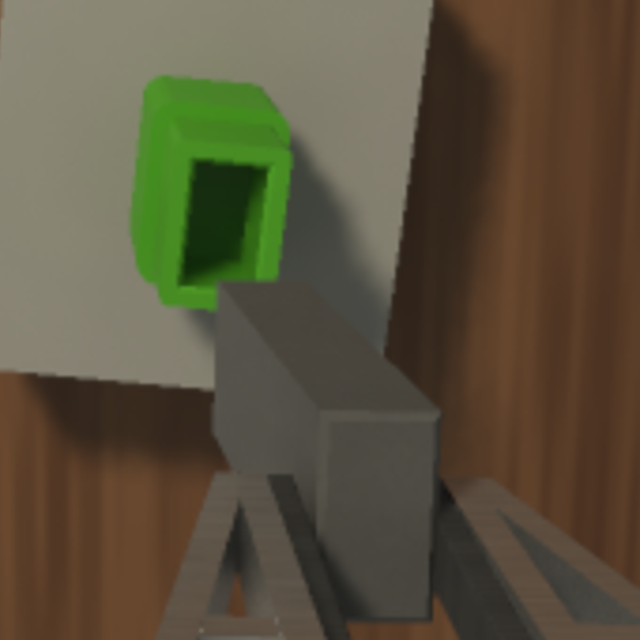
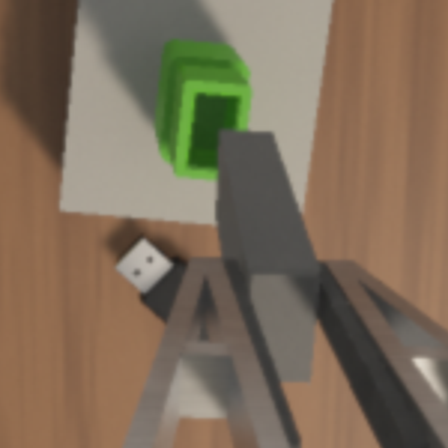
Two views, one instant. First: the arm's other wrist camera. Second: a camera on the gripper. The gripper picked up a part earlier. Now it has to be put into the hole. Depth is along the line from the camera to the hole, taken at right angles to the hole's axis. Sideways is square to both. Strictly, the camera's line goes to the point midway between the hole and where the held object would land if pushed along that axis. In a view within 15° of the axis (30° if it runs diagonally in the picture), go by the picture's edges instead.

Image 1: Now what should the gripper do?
Tilt the part's rear end 5° to the left and 3° away from the viewer, pivoting on its tip. Turn it 4° clockwise, as seen from its rear end. Shift the part 1.8 mm to the right and 3.0 mm toward the viewer. Then push it straight in.

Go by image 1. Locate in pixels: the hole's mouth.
(225,228)

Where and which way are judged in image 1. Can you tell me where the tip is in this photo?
(257,355)

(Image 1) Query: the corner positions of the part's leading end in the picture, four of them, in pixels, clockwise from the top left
(222,284), (297,284), (292,425), (218,424)

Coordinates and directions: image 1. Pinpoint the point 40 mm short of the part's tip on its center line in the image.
(348,479)

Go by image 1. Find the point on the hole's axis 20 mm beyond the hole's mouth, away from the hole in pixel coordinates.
(243,273)

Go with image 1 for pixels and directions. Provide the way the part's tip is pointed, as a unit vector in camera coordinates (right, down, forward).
[-0.05, -0.10, 0.99]

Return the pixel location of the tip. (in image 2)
(243,172)

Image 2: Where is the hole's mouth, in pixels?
(212,131)

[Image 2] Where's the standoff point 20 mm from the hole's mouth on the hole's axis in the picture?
(225,160)

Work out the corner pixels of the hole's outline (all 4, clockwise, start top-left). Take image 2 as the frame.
(195,93), (239,97), (229,170), (187,166)

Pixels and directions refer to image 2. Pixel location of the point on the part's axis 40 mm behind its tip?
(270,290)

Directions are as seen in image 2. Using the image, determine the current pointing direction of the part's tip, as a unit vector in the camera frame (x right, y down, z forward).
[0.06, -0.27, 0.96]

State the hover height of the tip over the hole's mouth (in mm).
38.2 mm

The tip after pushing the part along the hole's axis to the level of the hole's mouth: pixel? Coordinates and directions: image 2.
(216,116)

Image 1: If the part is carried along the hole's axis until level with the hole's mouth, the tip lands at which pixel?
(220,255)

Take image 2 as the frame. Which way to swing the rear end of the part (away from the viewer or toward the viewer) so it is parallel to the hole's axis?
Toward
